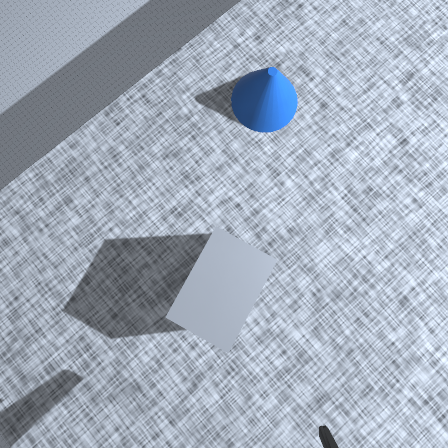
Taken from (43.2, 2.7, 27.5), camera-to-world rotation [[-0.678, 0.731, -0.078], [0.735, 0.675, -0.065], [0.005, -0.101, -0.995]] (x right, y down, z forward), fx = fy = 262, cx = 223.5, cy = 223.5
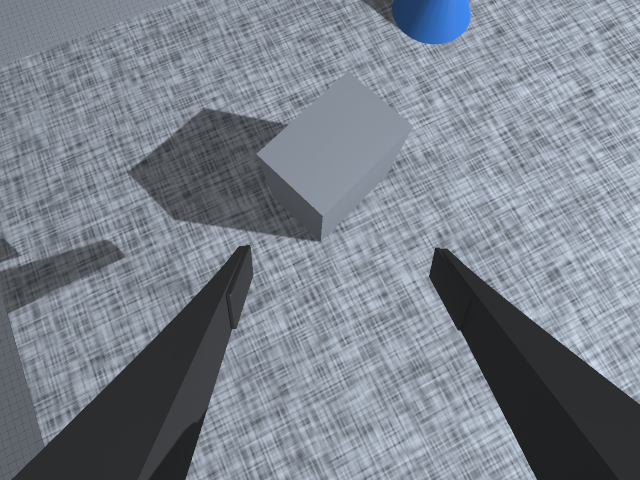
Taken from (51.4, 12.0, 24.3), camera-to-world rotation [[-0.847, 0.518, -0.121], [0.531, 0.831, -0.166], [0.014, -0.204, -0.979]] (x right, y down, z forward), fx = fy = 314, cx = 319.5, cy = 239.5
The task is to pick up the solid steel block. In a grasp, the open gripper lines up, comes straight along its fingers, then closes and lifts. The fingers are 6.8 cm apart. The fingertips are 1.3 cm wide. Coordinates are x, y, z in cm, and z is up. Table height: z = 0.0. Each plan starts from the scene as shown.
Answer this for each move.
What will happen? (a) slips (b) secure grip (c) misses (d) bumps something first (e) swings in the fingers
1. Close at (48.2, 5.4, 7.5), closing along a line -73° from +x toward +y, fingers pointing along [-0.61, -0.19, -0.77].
a
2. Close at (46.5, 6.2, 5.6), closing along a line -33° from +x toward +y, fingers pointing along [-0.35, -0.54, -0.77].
d
